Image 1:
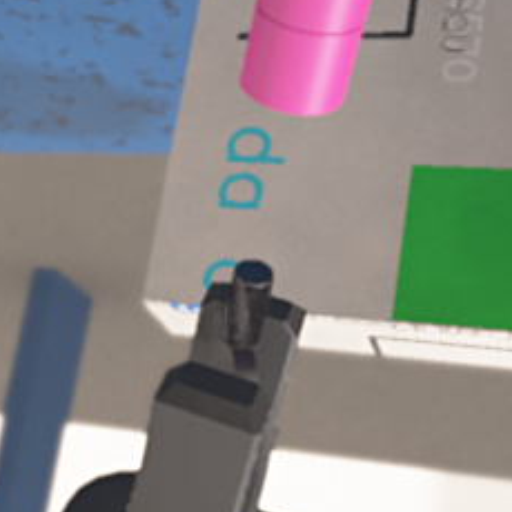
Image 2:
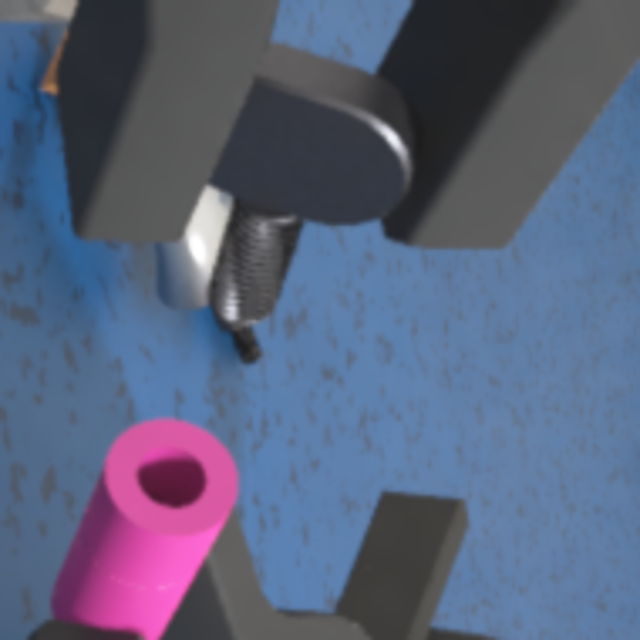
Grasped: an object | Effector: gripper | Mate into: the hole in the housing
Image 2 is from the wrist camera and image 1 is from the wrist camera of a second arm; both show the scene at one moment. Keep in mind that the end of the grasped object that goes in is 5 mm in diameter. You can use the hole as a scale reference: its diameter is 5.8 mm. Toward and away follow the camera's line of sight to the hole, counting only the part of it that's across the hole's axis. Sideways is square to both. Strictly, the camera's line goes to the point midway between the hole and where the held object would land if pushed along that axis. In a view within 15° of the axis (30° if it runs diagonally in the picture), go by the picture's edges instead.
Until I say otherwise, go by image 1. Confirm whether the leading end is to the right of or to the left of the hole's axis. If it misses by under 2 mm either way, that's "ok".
ok
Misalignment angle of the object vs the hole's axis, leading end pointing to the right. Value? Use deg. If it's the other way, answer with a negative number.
-1
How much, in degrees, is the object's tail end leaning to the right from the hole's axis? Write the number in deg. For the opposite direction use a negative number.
1
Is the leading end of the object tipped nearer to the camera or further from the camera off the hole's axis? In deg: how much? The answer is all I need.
nearer, 6°
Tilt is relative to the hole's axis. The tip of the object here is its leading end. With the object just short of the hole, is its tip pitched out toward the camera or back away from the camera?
Out toward the camera
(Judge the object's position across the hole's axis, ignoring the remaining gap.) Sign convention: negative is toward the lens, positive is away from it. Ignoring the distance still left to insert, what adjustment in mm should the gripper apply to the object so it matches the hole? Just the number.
-2
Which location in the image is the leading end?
(254, 271)
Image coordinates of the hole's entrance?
(291, 87)
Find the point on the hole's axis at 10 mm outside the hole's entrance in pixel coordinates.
(271, 166)
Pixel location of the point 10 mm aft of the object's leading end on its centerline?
(241, 329)
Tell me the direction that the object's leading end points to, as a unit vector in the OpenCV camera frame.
[0.03, -0.73, -0.69]
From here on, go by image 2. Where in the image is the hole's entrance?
(171, 477)
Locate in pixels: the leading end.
(241, 297)
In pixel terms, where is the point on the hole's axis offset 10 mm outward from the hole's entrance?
(203, 411)
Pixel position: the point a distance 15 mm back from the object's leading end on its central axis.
(286, 154)
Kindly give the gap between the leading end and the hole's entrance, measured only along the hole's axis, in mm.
26 mm
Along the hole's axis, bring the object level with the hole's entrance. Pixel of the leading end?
(152, 485)
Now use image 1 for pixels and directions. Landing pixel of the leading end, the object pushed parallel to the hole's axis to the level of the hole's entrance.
(301, 83)
